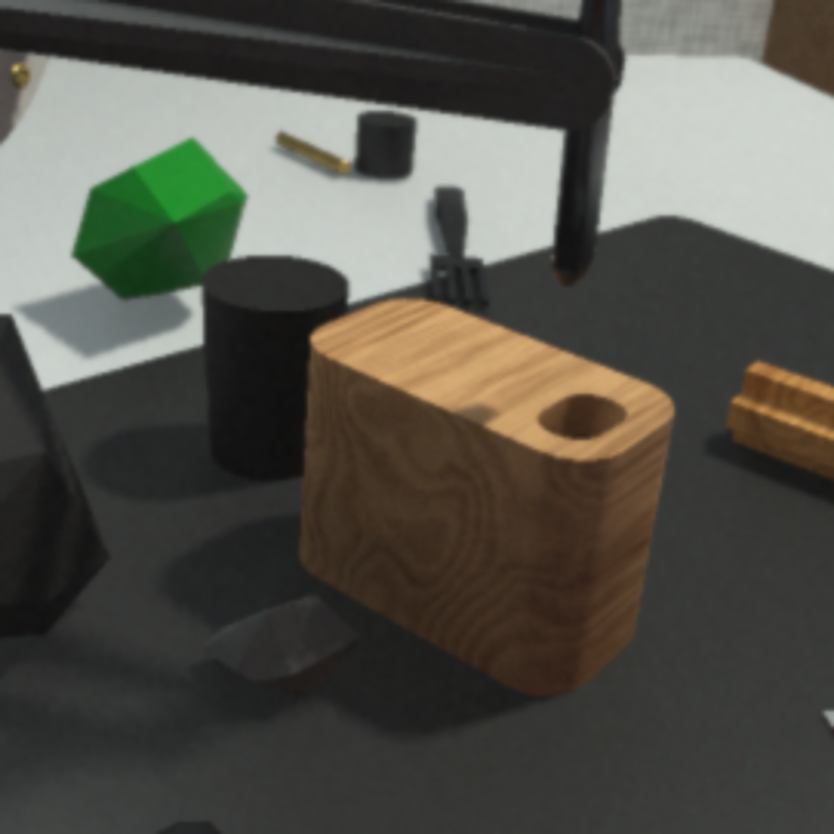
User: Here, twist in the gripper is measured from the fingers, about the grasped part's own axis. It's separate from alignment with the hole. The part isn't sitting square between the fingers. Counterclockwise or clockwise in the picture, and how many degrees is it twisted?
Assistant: Clockwise, 12°
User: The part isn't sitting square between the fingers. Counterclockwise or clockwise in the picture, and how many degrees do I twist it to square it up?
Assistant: Counterclockwise, 12°
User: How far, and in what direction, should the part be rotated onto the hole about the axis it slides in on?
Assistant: 11 degrees clockwise
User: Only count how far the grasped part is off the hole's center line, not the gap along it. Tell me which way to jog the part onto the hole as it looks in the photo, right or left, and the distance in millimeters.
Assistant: Right, 5.6 millimeters
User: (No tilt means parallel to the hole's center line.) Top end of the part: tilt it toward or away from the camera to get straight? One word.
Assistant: away
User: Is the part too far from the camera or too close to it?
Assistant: Too far from the camera, by 2.7 mm.
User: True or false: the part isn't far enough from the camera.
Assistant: False
